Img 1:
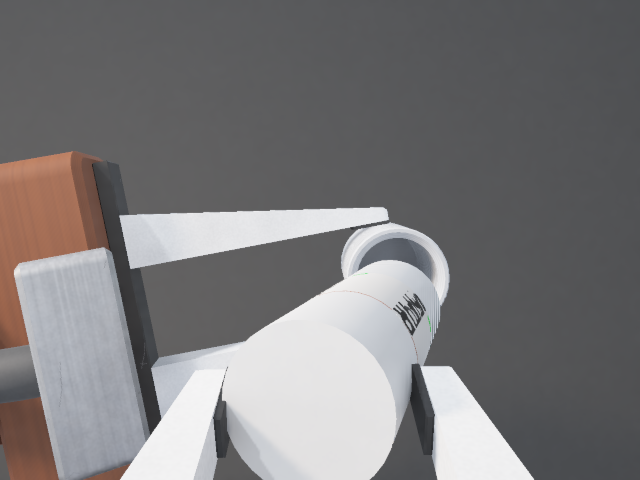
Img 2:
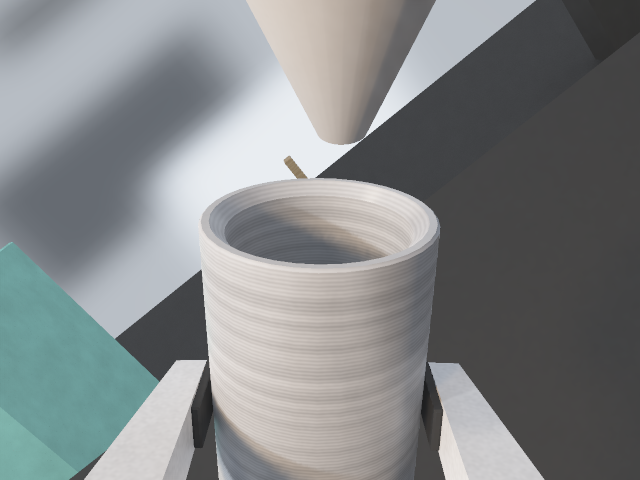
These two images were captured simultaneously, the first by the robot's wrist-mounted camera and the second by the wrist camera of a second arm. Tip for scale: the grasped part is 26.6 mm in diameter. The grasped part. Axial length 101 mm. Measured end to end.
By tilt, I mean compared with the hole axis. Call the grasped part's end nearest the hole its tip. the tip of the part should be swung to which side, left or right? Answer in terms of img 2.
left

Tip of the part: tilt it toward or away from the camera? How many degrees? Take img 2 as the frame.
Toward, 16°

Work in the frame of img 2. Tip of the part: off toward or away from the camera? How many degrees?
Away, 16°

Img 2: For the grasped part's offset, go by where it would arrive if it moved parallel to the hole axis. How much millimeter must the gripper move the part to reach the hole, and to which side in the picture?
3 mm to the left

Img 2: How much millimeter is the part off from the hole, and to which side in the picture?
3 mm to the right

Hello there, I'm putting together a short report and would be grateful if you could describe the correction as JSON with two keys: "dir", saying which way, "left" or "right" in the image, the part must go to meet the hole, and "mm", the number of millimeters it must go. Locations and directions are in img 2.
{"dir": "left", "mm": 3}
